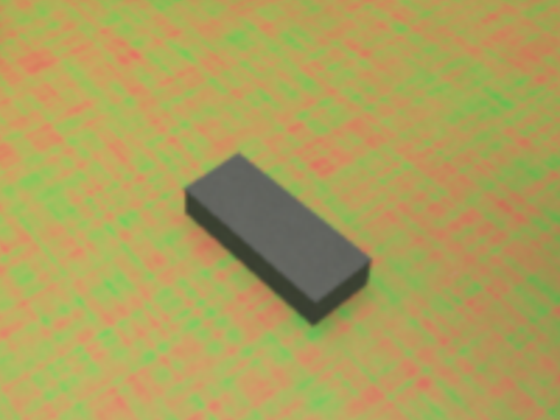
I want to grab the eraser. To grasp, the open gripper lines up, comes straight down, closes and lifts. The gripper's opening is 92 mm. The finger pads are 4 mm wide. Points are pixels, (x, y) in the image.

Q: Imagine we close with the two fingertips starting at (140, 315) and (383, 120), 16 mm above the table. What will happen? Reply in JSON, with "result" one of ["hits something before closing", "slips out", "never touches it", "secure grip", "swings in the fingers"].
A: {"result": "never touches it"}
